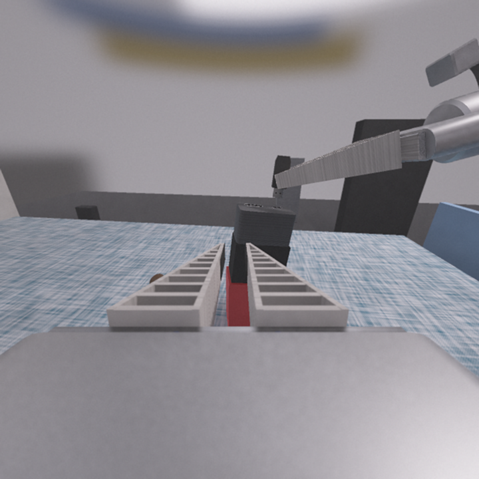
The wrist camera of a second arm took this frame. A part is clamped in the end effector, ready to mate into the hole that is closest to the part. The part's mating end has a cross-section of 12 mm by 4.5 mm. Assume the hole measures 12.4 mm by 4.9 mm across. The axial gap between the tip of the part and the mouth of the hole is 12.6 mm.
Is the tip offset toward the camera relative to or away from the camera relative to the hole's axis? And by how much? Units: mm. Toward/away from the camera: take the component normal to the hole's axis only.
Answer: Hard to tell from this view: probably between 2.0 mm toward and 23.0 mm away. A closer look or another angle would help.
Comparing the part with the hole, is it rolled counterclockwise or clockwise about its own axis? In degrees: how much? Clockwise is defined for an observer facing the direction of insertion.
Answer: Unclear from this view: probably between 41 degrees clockwise and 7 degrees counterclockwise. I'd look again from closer, or from another side.
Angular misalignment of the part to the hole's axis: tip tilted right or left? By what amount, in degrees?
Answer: right, 2 degrees
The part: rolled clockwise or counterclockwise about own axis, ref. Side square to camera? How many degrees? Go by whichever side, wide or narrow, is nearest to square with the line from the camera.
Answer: Can't tell exactly from this view: probably between 29 degrees clockwise and 20 degrees counterclockwise. A closer look or another angle would help.
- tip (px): (277, 197)
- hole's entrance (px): (276, 207)
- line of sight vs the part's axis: 77 degrees
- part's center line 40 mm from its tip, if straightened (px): (283, 164)
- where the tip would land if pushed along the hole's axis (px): (275, 206)
